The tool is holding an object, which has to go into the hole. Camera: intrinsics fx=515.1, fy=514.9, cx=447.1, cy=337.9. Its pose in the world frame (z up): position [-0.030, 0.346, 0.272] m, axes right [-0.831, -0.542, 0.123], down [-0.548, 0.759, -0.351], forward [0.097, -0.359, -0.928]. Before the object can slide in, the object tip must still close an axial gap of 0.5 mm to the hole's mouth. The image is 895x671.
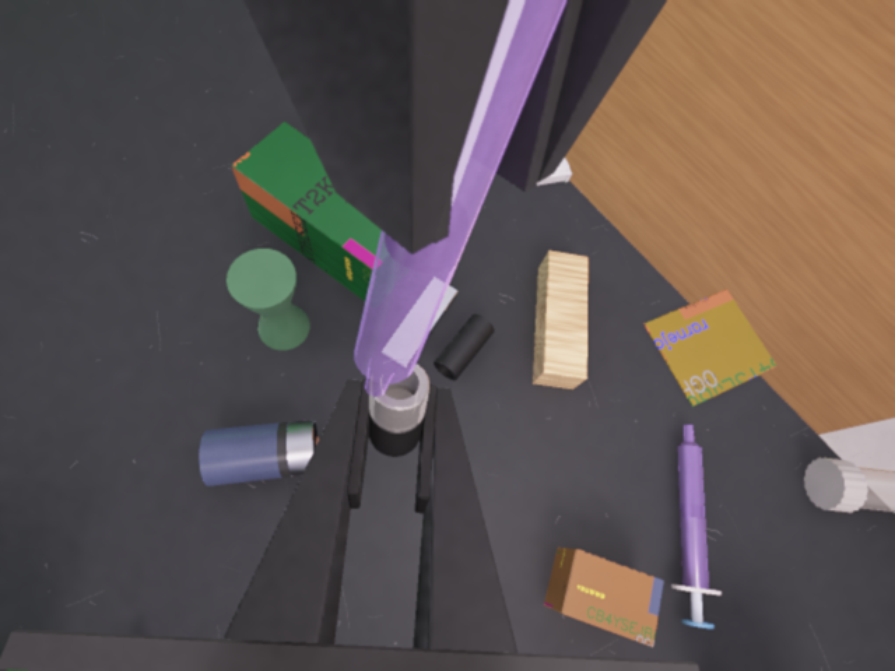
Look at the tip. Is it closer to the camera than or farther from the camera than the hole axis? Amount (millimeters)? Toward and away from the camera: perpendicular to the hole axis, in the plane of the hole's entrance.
1.8 mm closer

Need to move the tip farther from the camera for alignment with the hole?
yes

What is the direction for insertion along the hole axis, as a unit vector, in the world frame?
[-0.15, 0.24, -0.96]

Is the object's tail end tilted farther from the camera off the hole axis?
no

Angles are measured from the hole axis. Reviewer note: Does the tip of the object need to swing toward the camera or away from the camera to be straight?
The tip needs to swing 2° toward the camera.

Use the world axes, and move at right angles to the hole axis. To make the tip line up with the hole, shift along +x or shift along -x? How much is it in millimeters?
3.3 mm -x

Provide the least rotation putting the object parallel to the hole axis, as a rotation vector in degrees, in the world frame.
[-2, 8, 2]

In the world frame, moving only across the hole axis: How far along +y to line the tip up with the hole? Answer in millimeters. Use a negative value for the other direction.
-4.1
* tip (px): (375, 387)
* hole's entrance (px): (399, 382)
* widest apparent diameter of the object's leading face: 21 px
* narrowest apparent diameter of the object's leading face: 18 px
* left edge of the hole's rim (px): (380, 381)
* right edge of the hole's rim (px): (419, 383)
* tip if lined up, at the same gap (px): (400, 381)
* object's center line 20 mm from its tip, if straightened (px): (377, 328)
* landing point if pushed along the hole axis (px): (375, 388)
